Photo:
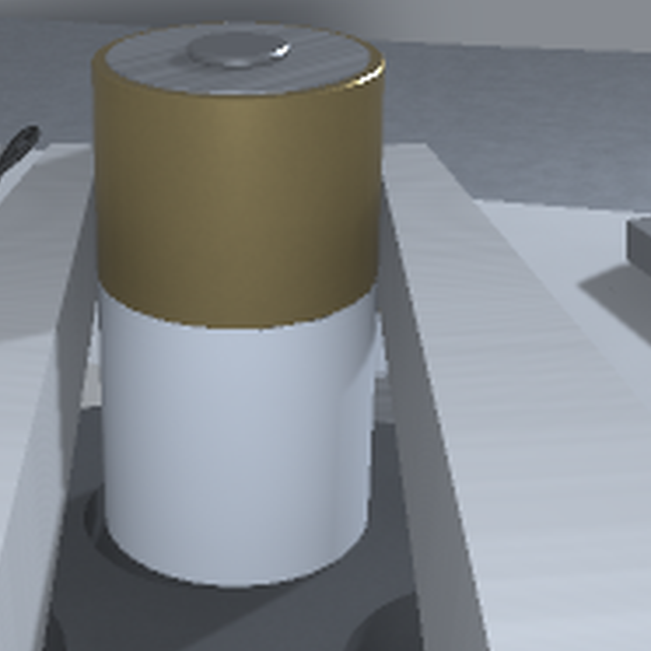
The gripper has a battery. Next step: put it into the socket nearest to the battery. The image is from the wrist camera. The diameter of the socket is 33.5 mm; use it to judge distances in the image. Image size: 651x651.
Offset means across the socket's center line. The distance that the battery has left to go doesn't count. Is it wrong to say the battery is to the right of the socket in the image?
No
